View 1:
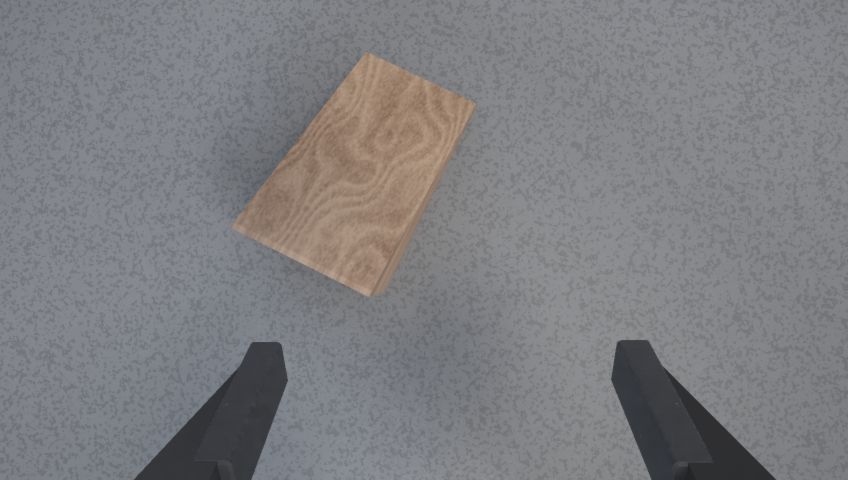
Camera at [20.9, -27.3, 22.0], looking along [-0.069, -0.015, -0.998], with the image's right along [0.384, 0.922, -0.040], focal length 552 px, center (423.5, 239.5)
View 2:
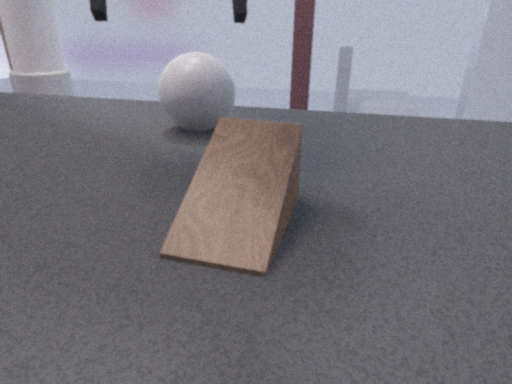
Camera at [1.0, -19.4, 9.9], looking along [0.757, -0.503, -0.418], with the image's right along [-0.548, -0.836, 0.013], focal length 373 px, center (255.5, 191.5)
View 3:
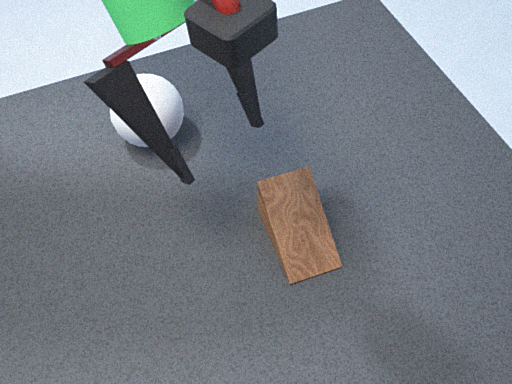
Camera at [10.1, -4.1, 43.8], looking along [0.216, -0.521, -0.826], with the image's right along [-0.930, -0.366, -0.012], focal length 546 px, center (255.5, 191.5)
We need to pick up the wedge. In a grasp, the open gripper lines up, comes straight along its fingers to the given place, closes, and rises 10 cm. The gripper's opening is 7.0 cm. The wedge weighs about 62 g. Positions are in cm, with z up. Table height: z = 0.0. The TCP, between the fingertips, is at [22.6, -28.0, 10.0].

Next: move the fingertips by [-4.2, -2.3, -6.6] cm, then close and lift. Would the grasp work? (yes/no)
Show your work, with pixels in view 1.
Open fingertips: [233, 240] and [438, 237]
Their height above the table: 3.4 cm
Way in: clear.
The fingers overlap it by 1.6 cm from their tips.
Width at the pads: 5.3 cm
Once gripped, the pads press on it about 10° from head-on.
Weight: about 62 g
Center of mass: [356, 192]
The pads can hold that.
Answer: yes

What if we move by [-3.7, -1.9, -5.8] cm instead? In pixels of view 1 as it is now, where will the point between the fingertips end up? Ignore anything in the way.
[347, 247]

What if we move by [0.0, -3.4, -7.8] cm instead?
[357, 362]
